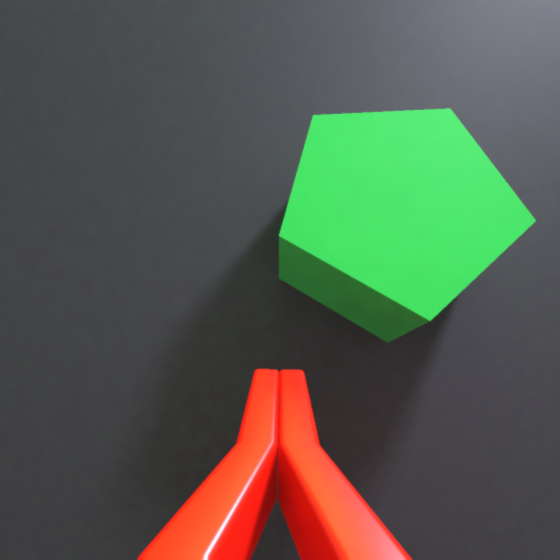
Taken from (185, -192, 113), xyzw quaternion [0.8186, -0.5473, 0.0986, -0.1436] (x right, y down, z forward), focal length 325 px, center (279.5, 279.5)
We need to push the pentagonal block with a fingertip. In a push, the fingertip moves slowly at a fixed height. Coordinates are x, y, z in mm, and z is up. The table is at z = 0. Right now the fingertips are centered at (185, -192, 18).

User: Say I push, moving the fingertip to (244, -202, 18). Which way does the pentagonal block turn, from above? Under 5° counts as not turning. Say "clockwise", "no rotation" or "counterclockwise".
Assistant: no rotation

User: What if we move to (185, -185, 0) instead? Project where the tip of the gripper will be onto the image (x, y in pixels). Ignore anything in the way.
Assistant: (256, 388)

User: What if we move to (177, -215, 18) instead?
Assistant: (347, 463)
